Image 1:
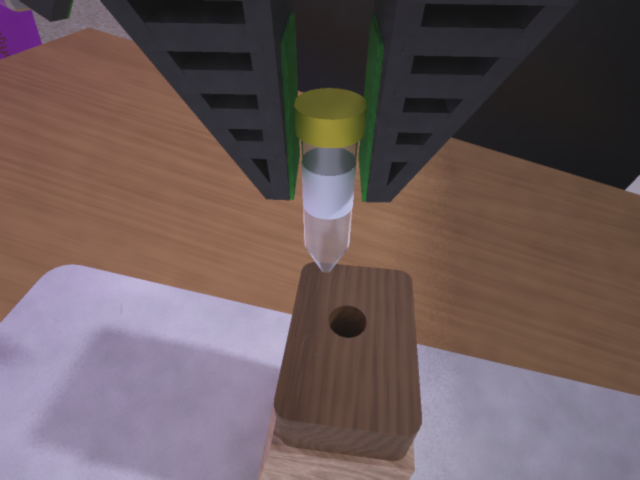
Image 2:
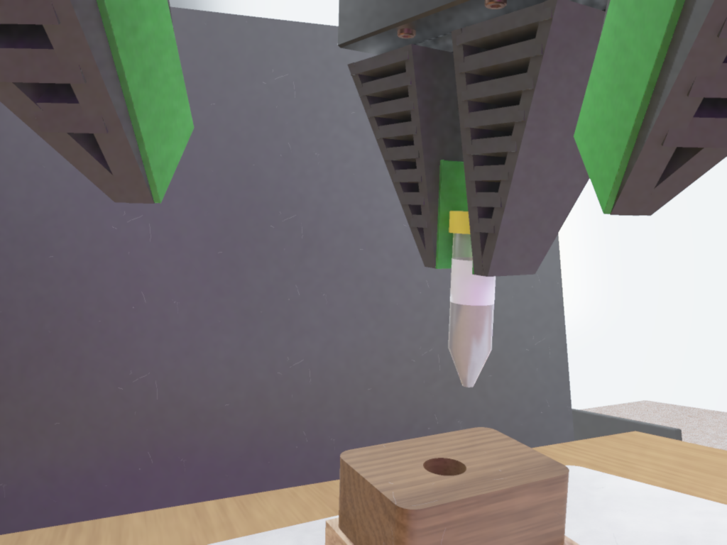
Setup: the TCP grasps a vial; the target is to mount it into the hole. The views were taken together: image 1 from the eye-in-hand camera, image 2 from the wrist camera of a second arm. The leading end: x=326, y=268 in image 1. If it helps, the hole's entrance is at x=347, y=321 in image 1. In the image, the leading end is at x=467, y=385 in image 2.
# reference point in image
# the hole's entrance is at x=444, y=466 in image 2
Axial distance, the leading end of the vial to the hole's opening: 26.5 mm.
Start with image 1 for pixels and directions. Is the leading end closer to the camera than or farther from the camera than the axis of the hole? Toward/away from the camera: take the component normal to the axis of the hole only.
closer
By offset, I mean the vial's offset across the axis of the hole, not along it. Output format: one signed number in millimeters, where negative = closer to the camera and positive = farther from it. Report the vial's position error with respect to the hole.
-0.8
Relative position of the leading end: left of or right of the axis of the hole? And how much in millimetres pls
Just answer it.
7.7 mm left
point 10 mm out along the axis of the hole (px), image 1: x=349, y=303
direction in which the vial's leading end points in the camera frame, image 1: [-0.01, 0.72, 0.69]
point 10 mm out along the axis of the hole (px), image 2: x=446, y=433
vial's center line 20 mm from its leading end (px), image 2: x=471, y=315
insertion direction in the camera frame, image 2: [-0.03, 0.99, 0.11]
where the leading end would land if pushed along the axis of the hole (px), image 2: x=463, y=476
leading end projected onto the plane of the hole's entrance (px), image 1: x=324, y=321
